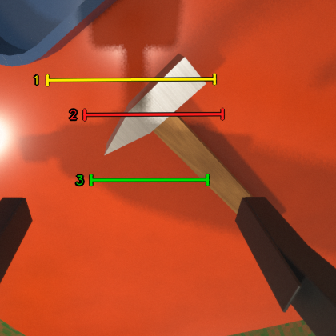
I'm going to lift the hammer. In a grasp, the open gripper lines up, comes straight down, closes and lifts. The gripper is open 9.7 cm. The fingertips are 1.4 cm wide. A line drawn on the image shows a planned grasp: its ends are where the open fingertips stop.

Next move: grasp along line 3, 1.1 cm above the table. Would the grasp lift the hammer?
No.
